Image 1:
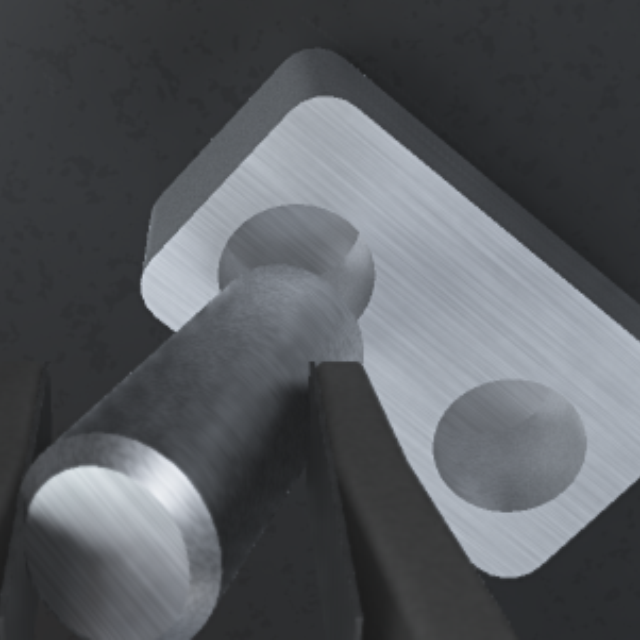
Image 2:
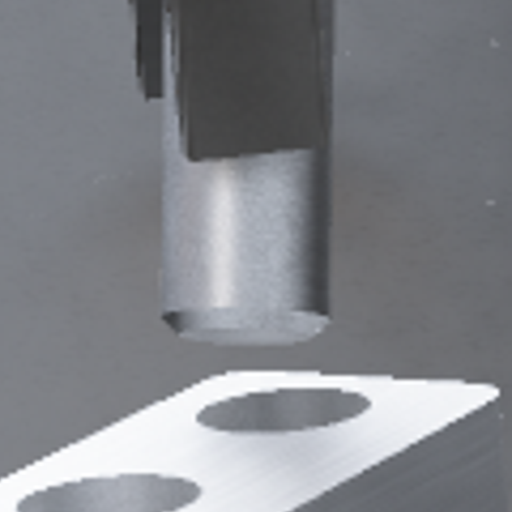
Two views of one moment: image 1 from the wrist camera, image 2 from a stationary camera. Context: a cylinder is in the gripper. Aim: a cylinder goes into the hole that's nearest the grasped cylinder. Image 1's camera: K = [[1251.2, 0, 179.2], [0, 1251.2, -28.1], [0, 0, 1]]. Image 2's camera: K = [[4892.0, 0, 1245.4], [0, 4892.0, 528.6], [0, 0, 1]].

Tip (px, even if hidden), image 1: (290, 337)
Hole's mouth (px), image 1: (296, 276)
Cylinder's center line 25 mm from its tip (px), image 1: (219, 420)
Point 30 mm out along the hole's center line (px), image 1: (309, 414)
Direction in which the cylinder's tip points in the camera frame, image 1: [0.37, -0.08, 0.92]
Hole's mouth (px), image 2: (283, 410)
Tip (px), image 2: (245, 336)
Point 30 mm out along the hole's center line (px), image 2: (259, 156)
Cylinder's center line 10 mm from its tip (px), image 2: (246, 250)
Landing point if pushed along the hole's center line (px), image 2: (252, 411)
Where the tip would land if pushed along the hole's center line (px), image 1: (287, 300)
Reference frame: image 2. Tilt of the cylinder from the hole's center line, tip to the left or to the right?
Left
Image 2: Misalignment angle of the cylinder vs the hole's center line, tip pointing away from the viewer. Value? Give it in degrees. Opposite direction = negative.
-21
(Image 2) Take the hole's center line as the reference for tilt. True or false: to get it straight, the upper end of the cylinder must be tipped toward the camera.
True
